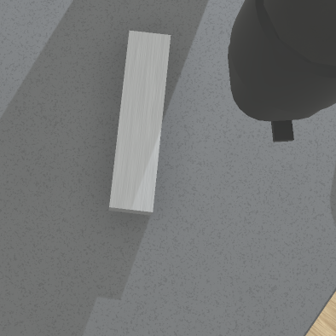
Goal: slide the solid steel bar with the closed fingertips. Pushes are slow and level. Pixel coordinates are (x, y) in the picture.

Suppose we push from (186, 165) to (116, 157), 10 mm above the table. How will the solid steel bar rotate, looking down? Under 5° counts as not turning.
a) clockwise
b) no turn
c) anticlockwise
a
